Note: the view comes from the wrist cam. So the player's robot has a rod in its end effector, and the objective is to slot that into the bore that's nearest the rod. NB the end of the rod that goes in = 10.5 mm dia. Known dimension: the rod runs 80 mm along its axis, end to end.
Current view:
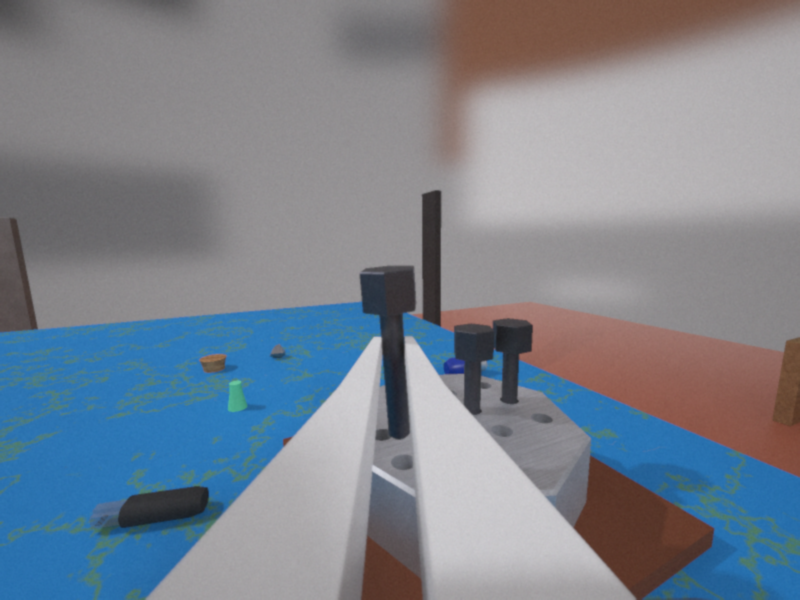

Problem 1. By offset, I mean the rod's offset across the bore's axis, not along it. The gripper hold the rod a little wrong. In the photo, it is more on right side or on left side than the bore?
Left side
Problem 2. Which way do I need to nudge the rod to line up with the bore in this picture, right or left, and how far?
Right, 1.7 mm
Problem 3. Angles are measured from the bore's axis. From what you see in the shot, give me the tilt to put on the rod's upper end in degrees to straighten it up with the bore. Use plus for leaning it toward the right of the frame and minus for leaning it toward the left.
2.7°
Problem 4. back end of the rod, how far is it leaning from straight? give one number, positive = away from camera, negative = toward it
-2.8°
